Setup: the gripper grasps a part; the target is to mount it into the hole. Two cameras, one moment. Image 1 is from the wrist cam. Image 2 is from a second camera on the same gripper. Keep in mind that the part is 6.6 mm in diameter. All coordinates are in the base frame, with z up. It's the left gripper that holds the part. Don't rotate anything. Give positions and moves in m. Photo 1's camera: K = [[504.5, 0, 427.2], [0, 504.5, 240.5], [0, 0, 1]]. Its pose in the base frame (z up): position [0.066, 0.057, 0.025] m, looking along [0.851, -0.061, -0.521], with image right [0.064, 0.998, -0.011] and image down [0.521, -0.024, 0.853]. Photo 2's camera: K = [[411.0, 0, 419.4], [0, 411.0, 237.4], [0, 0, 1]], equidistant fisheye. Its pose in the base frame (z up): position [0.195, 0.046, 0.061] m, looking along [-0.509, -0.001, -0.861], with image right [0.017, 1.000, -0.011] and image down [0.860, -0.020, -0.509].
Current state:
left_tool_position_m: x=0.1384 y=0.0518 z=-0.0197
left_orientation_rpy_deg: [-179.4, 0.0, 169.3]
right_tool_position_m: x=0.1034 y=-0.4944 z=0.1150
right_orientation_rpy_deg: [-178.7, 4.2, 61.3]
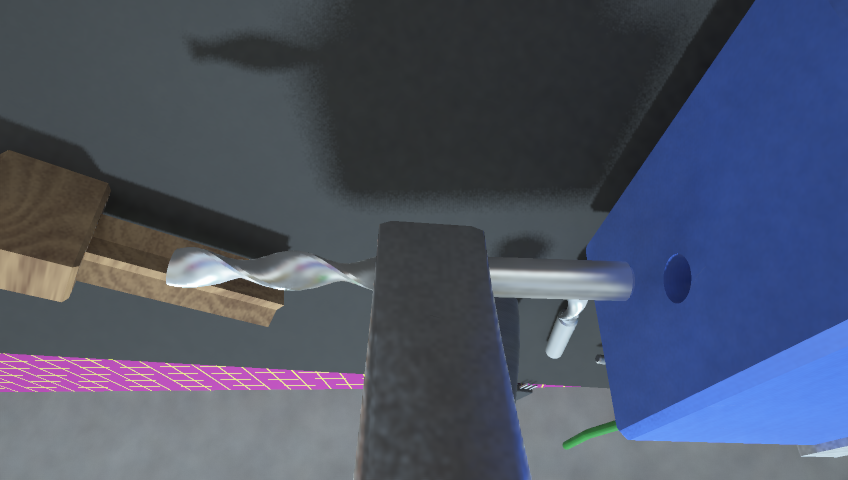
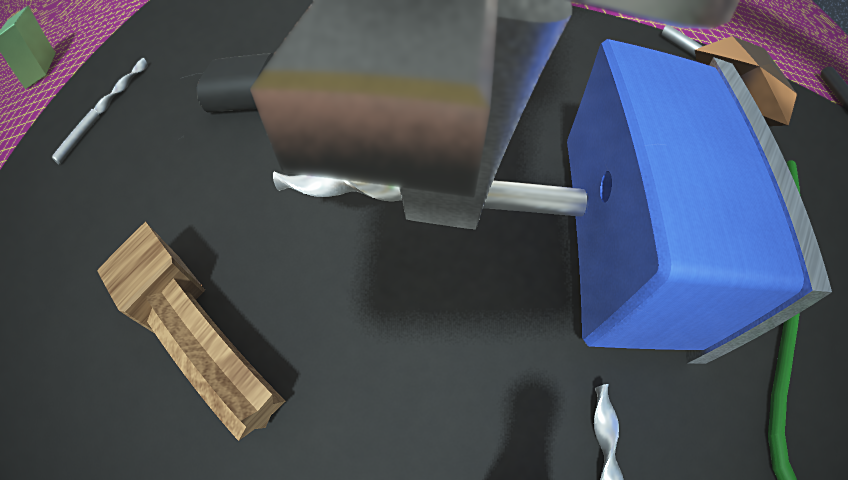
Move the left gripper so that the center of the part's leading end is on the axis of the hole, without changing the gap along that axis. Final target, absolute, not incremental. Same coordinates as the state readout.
x=0.1338 y=0.0525 z=-0.0182
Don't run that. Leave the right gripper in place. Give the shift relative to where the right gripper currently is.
x=0.0000 y=0.0000 z=0.0000
